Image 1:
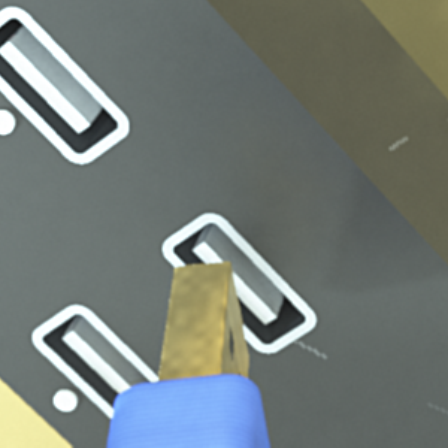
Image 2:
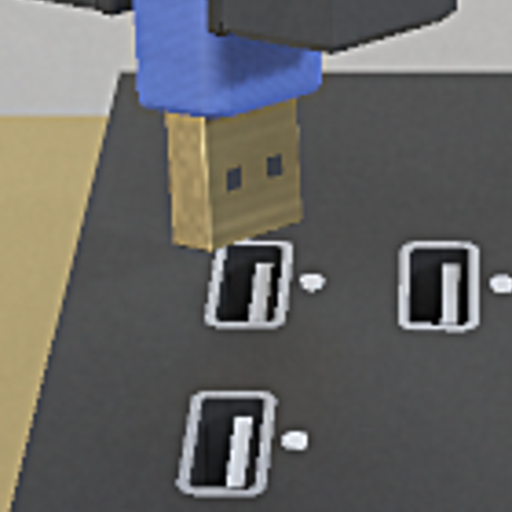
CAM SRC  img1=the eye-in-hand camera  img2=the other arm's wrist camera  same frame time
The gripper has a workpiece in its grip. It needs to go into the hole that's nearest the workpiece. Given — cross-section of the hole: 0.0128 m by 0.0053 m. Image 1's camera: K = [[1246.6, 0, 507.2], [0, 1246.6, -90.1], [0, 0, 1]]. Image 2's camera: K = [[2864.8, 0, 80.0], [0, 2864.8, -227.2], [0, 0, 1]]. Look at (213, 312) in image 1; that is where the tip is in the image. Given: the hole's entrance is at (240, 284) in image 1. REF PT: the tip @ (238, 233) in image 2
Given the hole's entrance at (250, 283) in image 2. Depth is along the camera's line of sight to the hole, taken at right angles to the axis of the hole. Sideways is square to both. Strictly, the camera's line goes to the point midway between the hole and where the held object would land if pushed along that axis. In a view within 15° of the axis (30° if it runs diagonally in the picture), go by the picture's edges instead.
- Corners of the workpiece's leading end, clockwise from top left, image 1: (174, 264), (231, 258), (249, 358), (196, 363)
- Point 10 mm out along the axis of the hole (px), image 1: (206, 362)
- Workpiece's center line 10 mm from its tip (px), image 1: (201, 416)
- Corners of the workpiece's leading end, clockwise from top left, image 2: (172, 245), (264, 214), (303, 222), (210, 253)
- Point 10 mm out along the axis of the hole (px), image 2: (244, 183)
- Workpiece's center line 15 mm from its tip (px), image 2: (229, 63)
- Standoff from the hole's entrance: 6.0 mm
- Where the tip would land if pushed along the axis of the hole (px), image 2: (241, 293)
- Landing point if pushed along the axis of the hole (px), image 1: (232, 268)
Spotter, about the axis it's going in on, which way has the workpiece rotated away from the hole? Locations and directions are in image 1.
Clockwise
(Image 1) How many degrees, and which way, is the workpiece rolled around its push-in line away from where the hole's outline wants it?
36.8° clockwise.
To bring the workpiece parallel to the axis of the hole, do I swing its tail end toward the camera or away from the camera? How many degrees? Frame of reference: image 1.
Toward, 5.9 degrees
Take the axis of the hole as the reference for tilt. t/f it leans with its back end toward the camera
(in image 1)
false
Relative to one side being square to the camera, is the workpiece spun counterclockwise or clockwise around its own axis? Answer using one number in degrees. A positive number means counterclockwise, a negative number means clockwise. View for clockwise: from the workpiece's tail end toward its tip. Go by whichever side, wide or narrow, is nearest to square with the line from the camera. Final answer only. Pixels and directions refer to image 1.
12.0
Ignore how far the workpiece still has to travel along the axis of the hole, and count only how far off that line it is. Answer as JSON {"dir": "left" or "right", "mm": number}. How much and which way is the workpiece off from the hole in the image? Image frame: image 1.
{"dir": "left", "mm": 1.1}
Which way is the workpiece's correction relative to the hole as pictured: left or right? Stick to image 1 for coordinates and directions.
Right
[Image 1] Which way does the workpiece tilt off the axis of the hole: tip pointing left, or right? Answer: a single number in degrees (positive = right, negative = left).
-14.0
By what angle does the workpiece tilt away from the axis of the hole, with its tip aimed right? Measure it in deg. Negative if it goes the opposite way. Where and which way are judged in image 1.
-14.0
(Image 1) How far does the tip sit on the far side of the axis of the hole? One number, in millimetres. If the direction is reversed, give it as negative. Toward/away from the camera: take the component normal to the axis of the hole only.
-1.3
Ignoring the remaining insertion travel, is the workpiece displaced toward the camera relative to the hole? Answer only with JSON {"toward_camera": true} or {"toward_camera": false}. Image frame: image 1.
{"toward_camera": true}
